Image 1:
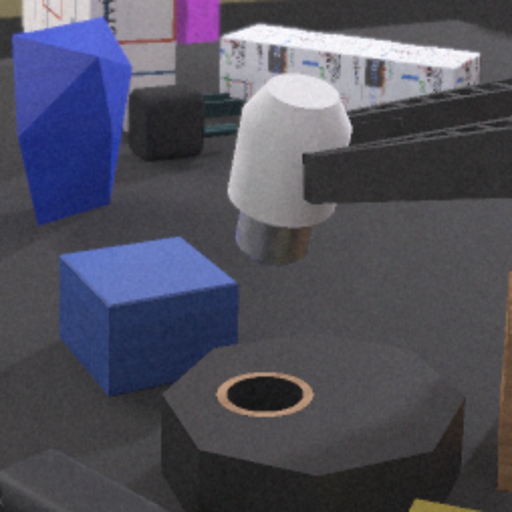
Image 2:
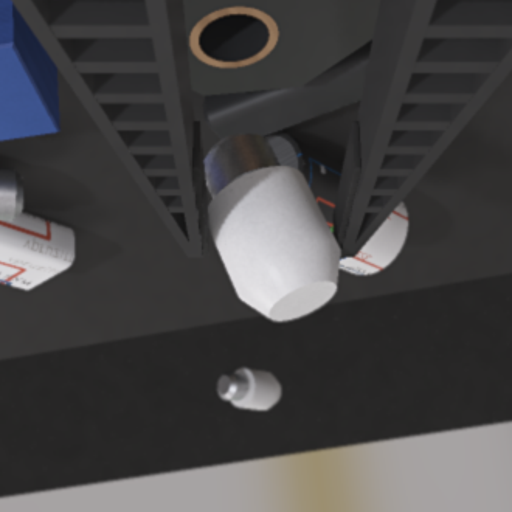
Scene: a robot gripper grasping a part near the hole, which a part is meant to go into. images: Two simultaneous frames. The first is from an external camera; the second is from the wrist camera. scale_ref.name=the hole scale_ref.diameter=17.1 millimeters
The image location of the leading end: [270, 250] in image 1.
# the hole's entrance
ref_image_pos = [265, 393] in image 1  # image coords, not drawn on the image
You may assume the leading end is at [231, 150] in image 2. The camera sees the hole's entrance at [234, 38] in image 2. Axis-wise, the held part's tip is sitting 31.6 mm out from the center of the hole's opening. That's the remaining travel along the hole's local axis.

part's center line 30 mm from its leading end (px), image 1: [294, 132]
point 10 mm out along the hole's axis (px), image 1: [266, 351]
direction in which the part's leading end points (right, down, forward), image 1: [-0.21, 0.90, 0.39]
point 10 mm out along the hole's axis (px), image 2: [238, 73]
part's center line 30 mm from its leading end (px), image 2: [284, 261]
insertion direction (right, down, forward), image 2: [-0.12, -0.94, 0.33]
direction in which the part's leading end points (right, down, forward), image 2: [-0.37, -0.86, 0.35]
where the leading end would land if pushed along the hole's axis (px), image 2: [217, 34]
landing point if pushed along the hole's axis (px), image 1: [266, 384]
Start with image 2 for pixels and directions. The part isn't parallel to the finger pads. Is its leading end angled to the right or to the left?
left
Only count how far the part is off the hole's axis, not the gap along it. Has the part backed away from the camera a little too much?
No
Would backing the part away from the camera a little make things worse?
No
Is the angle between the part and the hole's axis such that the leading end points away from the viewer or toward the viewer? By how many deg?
away, 2°
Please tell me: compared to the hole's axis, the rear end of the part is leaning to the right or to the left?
right
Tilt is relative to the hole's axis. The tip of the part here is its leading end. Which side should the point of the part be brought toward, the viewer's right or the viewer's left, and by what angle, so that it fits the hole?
The viewer's right, 15°
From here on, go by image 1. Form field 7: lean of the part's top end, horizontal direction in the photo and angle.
Right, 8°
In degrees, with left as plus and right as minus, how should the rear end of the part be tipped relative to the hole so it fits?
+8°
